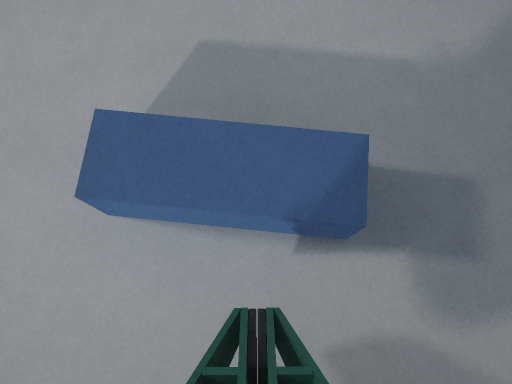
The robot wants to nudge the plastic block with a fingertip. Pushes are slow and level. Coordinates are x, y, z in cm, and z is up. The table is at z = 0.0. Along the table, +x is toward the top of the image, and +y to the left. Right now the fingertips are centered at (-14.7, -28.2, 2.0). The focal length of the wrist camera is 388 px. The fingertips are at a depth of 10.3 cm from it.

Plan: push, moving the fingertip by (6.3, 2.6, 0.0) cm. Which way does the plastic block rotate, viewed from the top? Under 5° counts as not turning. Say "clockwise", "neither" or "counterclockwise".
clockwise

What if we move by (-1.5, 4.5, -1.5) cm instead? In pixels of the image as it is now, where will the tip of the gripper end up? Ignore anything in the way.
(103, 373)

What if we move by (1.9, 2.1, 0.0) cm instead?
(181, 251)
